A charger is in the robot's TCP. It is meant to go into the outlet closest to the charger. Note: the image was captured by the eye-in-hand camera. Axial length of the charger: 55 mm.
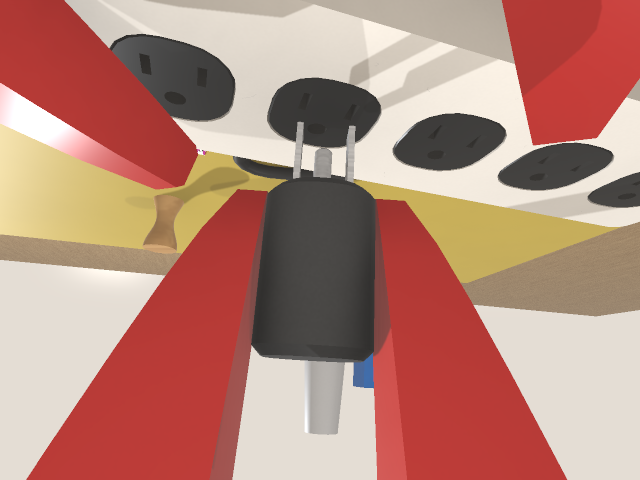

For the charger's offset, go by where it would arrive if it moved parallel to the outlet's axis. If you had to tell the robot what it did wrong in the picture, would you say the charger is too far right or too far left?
I'd say it's too far right.
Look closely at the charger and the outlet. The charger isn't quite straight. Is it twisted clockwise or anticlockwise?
anticlockwise
